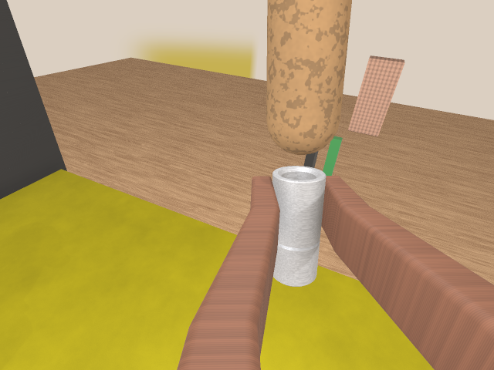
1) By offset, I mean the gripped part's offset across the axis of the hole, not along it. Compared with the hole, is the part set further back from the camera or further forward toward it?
Further forward
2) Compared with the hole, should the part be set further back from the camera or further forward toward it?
Further back
